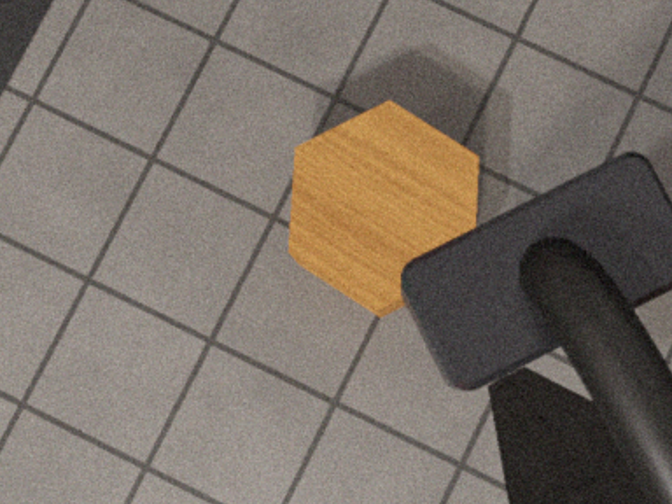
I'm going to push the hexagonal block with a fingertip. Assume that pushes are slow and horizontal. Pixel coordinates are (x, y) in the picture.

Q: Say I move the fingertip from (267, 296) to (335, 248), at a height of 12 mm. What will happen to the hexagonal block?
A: It slides along with almost no turn.
